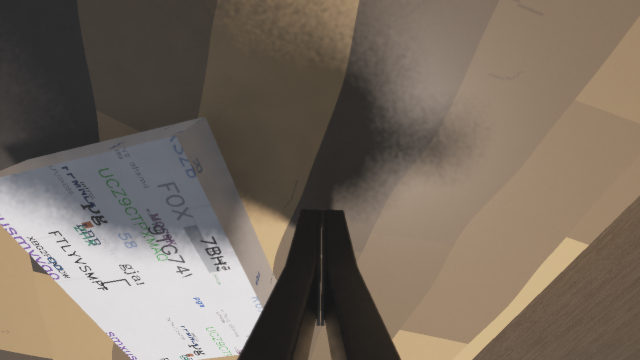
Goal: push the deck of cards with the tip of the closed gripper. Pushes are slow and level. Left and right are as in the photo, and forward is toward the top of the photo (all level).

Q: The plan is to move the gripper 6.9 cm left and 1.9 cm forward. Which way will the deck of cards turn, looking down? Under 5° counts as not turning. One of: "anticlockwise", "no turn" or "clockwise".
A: anticlockwise

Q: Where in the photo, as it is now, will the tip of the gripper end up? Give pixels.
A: (104, 185)

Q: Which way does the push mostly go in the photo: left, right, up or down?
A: left

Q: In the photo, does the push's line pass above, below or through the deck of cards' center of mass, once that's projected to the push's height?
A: Above it

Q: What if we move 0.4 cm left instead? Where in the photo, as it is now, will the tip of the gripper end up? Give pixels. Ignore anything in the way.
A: (311, 235)

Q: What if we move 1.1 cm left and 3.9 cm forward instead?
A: (284, 123)

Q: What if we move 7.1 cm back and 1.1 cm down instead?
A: (321, 330)

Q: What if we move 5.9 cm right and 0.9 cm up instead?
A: (510, 255)

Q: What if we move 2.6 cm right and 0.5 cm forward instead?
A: (400, 224)
